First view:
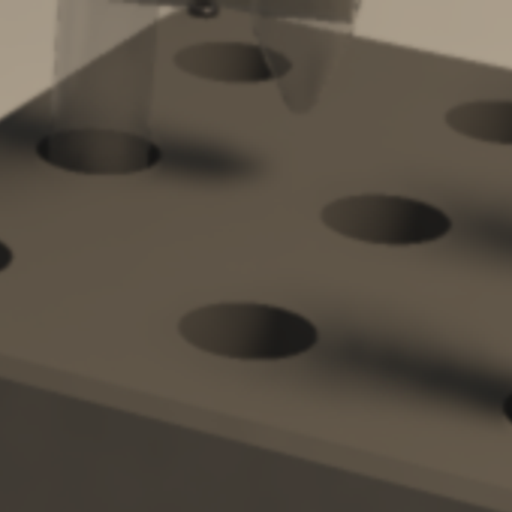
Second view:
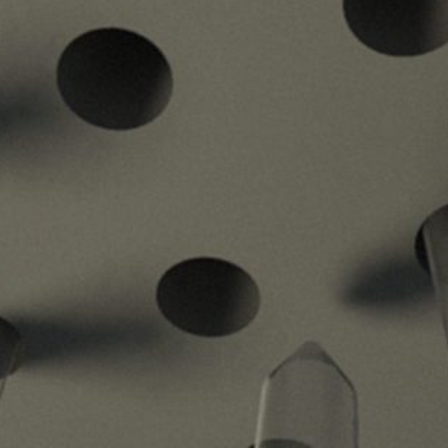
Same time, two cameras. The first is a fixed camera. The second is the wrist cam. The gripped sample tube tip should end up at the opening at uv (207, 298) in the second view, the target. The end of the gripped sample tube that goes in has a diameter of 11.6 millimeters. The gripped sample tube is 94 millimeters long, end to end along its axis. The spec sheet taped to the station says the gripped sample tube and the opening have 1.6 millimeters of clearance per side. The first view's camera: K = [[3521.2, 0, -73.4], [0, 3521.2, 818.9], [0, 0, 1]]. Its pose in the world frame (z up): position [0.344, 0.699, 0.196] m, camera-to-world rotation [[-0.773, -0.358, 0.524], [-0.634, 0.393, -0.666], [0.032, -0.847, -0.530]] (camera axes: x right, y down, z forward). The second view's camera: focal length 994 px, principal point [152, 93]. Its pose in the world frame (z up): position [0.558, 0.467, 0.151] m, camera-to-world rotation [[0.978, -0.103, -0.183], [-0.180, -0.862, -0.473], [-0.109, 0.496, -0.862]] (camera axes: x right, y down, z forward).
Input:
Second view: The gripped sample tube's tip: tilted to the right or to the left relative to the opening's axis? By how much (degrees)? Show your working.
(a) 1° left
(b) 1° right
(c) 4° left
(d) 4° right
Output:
Tip at [311, 349]
10 mm back along its center line: [309, 397]
If it were straight, that would be at [314, 408]
The difference has a component of 5.4 px to the left
At about 8.28 px/mm, that's 5.4 / 8.28 = 0.7 mm
Its tail end leans asin(0.7 / 10) = 4° that way, so its tip points to the right
So: d

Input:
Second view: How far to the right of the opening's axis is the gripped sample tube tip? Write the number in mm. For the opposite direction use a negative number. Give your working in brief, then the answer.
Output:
Tip at [311, 349], opening at [207, 298]
Gap along the axis ≈ 9.0 mm
Pushed straight in, it lands at [309, 303]
Its miss has a component of 102.1 px to the right
Scale that way ≈ 7.19 px/mm
Offset = 102.1 / 7.19 = 14.2 mm
So: 14.2

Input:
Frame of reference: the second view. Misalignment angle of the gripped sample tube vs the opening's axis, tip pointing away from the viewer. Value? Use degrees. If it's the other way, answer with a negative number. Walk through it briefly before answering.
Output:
If it were straight, the gripped sample tube would be seen about 44° from end-on
It's seen about 35° from end-on
Its tail end leans 44 - 35 = 9° toward the viewer, so its tip points away from the viewer
So: 9

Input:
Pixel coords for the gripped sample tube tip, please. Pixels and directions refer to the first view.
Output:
[300, 107]

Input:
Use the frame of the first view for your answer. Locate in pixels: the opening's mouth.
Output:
[386, 219]

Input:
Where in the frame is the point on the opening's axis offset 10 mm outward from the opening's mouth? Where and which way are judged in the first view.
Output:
[395, 135]

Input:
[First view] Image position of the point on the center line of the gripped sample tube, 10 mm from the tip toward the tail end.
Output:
[303, 28]

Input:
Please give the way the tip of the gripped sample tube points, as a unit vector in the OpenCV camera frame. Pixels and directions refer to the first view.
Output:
[0.04, 0.75, 0.66]

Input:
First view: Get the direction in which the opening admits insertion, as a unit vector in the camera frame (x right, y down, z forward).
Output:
[-0.03, 0.85, 0.53]

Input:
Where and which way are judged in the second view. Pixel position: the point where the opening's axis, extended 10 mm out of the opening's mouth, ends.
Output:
[203, 349]

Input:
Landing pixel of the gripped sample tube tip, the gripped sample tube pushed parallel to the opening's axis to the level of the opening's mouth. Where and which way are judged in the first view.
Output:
[293, 181]

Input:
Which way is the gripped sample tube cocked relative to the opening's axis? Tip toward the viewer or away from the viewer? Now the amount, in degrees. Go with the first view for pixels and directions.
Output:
Away, 10°

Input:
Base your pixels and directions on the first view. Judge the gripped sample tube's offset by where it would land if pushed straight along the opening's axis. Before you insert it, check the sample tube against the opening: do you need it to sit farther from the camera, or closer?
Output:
Closer

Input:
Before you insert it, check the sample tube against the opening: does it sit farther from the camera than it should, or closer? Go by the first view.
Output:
Farther

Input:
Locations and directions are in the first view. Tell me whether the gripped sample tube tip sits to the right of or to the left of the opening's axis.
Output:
Left

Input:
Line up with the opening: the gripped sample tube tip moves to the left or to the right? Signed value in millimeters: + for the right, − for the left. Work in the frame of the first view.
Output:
10.9
